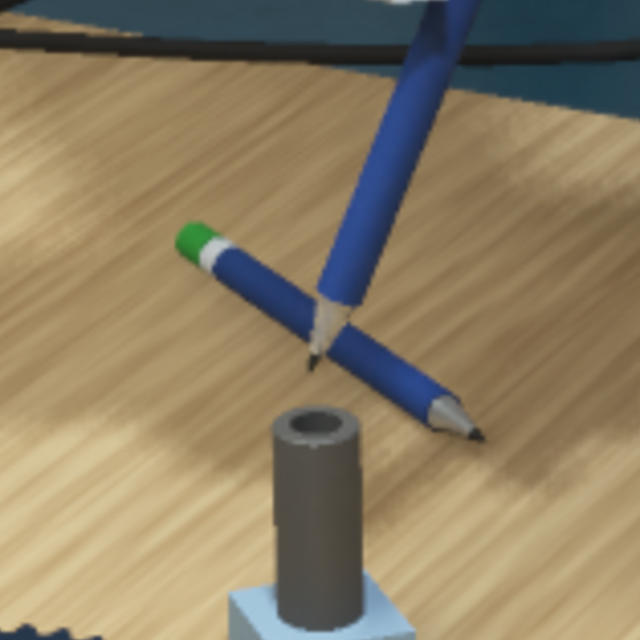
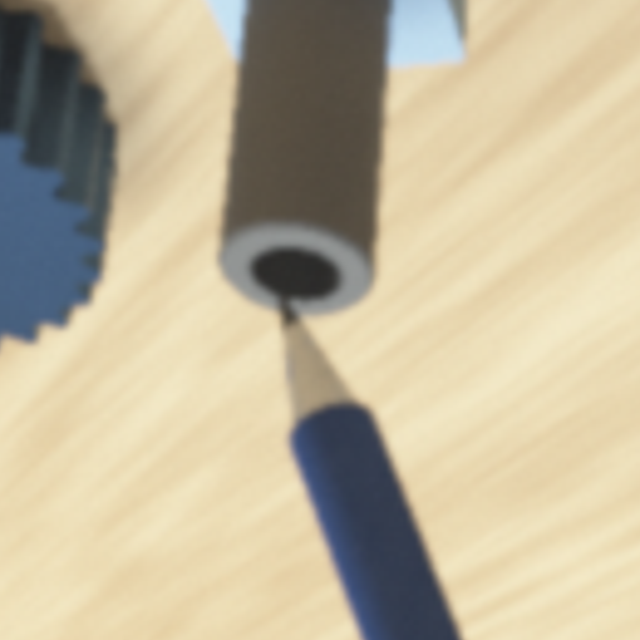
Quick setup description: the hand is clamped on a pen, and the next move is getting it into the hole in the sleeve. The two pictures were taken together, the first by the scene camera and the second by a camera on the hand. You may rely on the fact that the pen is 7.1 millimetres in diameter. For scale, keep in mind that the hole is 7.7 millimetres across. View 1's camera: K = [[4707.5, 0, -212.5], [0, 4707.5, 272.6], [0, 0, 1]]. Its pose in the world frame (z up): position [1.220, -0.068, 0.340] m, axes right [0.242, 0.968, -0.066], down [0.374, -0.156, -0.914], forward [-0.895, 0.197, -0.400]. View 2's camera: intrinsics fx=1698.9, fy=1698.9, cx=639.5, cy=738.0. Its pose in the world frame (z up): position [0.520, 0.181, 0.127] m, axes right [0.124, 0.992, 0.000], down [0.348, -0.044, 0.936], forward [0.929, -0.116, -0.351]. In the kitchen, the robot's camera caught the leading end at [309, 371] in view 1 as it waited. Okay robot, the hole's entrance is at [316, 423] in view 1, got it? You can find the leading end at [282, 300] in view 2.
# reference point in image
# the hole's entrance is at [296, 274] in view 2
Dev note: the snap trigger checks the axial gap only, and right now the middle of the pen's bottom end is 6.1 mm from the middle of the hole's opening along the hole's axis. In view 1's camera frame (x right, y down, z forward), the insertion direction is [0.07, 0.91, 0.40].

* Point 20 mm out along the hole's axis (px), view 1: [313, 298]
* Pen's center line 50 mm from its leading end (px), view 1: [430, 63]
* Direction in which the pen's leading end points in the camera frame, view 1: [-0.31, 0.88, 0.35]
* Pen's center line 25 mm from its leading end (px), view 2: [384, 566]
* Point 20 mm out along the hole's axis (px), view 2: [278, 487]
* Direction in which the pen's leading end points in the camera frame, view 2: [-0.37, -0.87, 0.31]
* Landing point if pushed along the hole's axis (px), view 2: [287, 236]
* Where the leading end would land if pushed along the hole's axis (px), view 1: [310, 408]
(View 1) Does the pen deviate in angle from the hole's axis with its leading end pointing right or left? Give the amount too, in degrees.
Left, 21 degrees
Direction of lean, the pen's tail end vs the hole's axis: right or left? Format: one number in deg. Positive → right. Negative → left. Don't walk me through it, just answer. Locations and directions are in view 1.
21
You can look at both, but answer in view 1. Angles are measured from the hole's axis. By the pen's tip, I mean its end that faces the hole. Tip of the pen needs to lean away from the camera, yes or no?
Yes
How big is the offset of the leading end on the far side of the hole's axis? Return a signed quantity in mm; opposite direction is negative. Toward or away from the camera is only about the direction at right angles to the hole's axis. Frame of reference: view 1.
5
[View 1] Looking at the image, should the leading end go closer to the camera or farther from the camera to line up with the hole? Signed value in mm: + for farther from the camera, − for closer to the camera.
-5
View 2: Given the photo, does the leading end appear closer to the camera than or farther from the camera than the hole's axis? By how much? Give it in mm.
Closer, 5 mm
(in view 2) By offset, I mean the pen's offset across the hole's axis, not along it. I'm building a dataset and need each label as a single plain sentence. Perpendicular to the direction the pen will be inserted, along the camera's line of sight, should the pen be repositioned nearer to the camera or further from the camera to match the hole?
It should be repositioned further from the camera.
